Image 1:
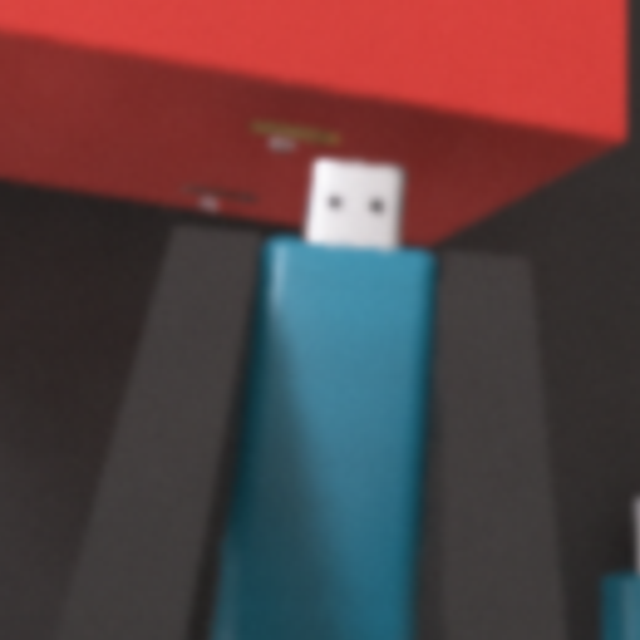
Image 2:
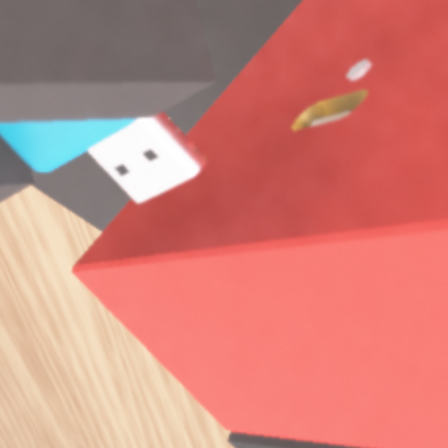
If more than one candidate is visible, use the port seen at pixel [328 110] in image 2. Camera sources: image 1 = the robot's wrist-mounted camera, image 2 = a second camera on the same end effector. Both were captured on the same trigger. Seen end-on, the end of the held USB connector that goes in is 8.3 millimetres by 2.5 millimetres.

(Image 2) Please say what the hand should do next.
Roll the held USB connector 17° clockwise, as seen from its rear end. Move the held USB connector 12.6 mm right and 3.2 mm to the far side. Then guide it straight in.
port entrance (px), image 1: (294, 132)
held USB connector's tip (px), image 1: (358, 166)
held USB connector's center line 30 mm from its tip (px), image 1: (320, 587)
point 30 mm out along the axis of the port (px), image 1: (250, 514)
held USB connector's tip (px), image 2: (172, 182)
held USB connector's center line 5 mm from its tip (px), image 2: (129, 136)
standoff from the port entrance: 5.0 mm
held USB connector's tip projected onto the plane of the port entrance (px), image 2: (214, 227)
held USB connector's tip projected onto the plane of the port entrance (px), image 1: (364, 105)
